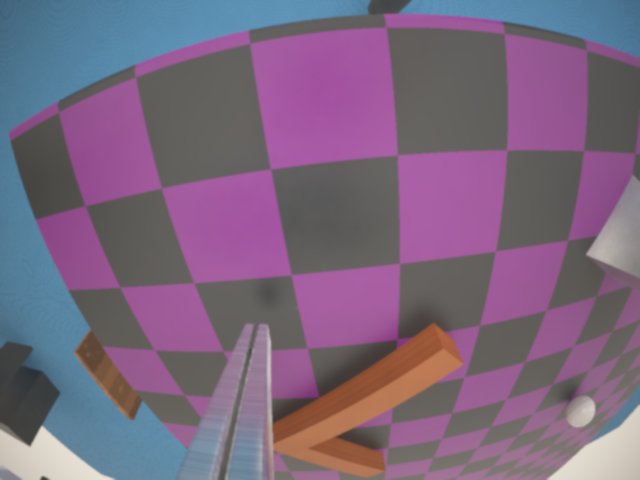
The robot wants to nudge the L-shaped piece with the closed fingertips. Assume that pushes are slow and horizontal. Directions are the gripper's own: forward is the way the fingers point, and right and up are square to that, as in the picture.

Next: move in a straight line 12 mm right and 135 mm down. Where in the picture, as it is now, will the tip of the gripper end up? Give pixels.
(302, 453)

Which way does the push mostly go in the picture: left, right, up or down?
down

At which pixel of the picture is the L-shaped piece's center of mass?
(345, 428)

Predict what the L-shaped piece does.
It slides, and turns counterclockwise by about 20° (seen from above).
